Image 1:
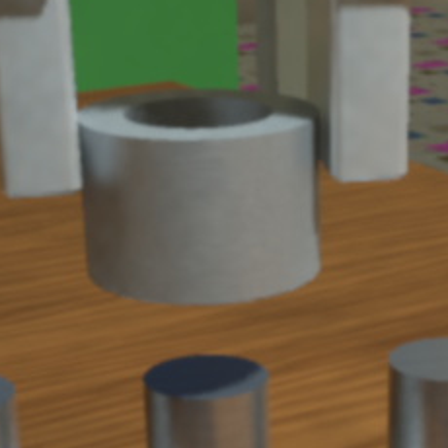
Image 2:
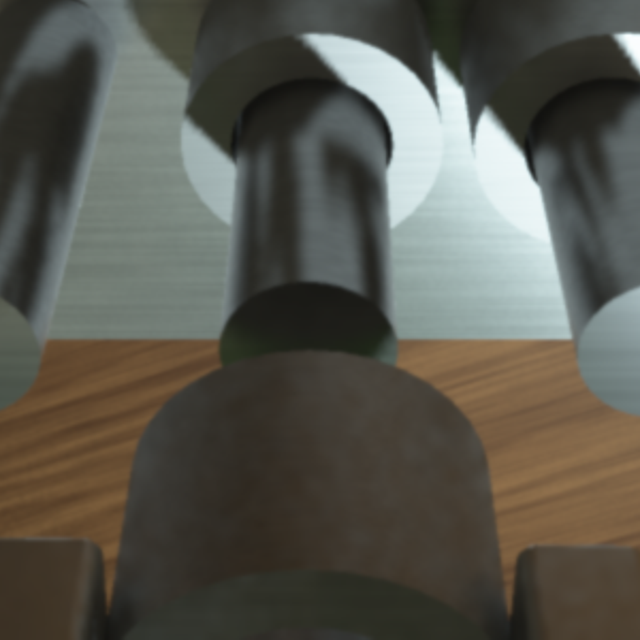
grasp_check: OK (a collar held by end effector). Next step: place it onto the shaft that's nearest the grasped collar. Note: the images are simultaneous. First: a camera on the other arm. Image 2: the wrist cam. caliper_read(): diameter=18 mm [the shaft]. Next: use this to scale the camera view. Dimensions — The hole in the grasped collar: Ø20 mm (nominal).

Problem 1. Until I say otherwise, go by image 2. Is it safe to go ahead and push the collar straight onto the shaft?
Yes. It's lined up and straight, so push it straight on.
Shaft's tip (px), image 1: (205,376)
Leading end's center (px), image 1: (204,268)
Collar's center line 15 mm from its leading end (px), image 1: (199,160)
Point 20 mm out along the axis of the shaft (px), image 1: (200,239)
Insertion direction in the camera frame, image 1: [0.01, 0.89, 0.45]
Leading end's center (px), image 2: (310,483)
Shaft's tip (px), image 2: (308,351)
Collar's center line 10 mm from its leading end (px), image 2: (309,582)
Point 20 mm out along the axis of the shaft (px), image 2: (305,520)
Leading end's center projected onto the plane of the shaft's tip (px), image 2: (312,352)
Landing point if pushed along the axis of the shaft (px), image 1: (208,376)
